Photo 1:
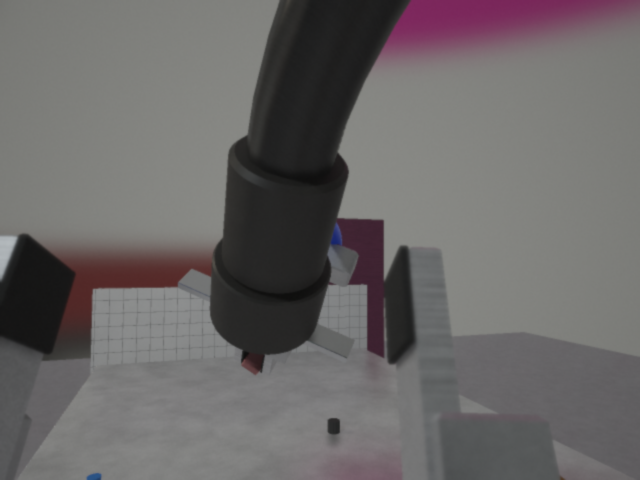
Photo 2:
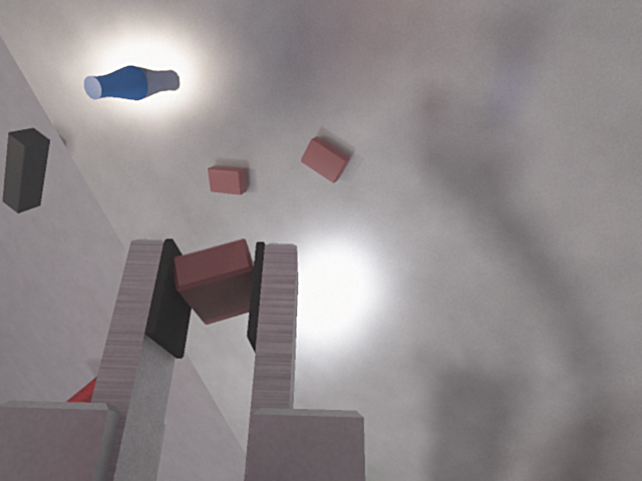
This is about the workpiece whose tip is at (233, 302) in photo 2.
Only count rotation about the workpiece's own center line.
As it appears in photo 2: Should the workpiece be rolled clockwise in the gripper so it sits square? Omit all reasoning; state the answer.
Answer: yes
